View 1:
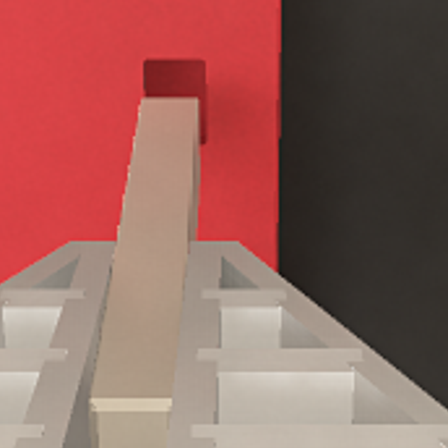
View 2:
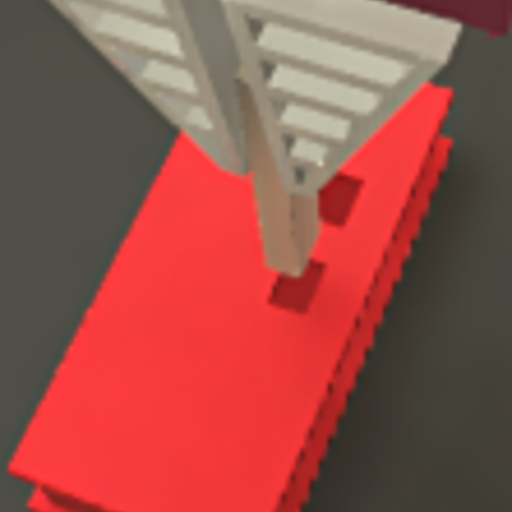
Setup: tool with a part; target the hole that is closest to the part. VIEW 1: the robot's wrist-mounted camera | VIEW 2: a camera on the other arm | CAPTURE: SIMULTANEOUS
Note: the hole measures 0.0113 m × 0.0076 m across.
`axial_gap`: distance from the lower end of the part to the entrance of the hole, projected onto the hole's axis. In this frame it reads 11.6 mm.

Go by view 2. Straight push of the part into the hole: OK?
Yes. It's lined up and straight, so push it straight in.

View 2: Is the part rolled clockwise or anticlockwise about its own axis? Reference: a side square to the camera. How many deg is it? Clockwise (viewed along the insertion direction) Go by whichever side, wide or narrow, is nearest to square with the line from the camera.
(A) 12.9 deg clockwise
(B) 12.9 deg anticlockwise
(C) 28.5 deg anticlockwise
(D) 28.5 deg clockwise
D

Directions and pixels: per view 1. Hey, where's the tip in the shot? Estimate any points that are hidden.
(171, 138)

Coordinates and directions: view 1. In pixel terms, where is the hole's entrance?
(175, 103)

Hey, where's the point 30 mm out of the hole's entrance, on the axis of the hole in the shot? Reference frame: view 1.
(162, 215)

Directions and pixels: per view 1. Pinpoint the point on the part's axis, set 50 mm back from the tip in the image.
(142, 390)

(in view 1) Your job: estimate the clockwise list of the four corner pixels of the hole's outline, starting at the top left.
(142, 58), (206, 58), (207, 146), (145, 146)

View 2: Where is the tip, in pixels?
(294, 250)

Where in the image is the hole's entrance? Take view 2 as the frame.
(297, 283)

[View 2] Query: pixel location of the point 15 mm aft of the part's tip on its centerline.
(288, 207)

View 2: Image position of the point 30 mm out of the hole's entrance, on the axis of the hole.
(285, 199)

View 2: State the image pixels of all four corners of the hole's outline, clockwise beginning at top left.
(289, 251), (328, 264), (305, 316), (265, 303)

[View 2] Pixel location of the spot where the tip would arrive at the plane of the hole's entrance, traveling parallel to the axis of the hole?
(298, 281)

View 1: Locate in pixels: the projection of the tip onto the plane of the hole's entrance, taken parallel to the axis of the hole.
(175, 99)
